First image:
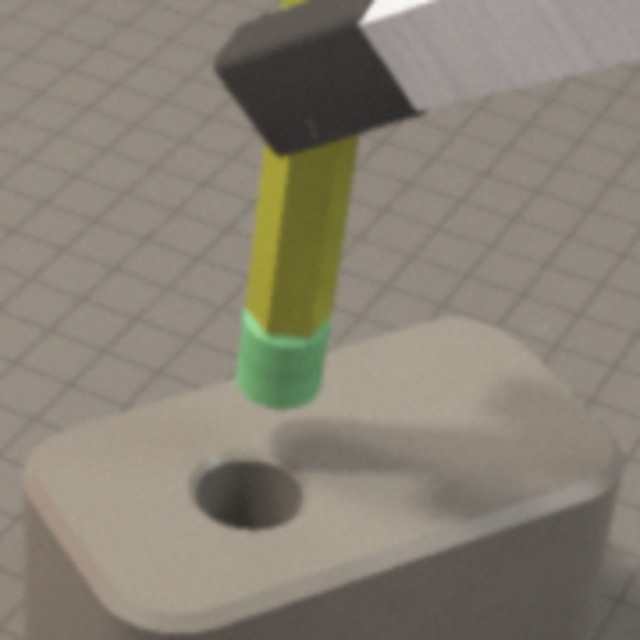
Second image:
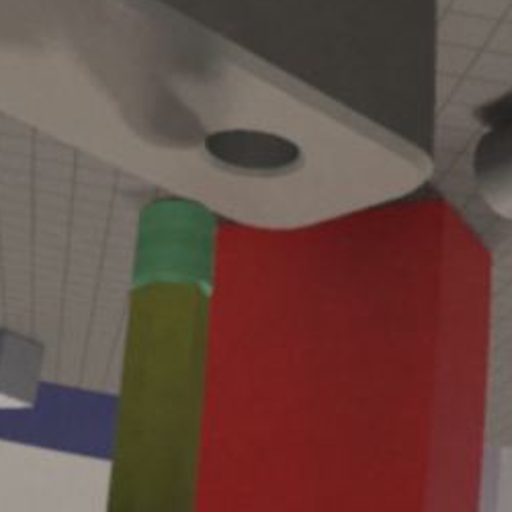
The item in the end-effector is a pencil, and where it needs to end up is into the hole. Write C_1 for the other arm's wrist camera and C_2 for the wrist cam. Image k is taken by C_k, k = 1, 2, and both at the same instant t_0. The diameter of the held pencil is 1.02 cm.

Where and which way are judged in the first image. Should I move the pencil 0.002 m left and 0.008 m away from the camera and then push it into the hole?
No. That move goes the wrong way. Tilt the pencil's rear end 2° left and 5° away from the camera, pivoting on its leading end. Shift the pencil 0.002 m left and 0.008 m towards the camera. Then guide it straight in.
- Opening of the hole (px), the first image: x=249, y=489
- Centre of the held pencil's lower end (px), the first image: x=278, y=386
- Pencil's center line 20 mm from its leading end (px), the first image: x=295, y=258
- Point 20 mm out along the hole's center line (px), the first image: x=259, y=355
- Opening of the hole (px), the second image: x=251, y=154
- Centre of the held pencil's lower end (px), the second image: x=178, y=211
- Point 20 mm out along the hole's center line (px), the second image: x=232, y=294
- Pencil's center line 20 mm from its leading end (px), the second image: x=165, y=354
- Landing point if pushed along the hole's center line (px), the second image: x=188, y=147
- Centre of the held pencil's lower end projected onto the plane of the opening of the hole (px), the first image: x=273, y=446
